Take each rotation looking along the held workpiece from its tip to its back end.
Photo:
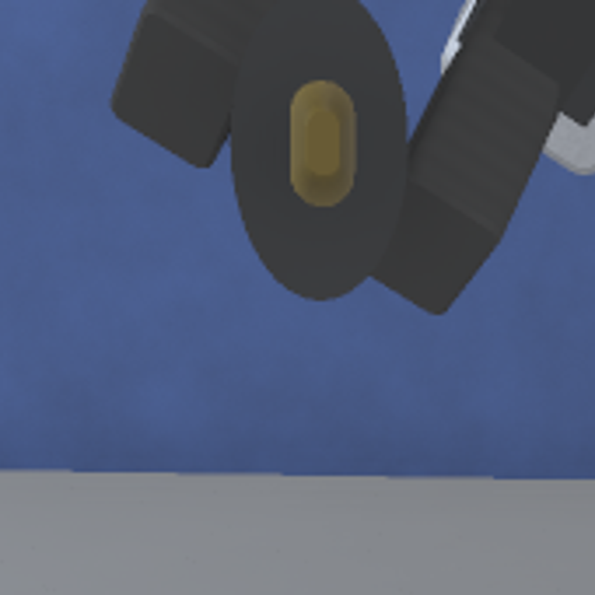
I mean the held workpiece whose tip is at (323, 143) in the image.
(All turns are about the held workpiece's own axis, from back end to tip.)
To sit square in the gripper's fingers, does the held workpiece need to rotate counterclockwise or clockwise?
clockwise
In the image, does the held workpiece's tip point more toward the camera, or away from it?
toward
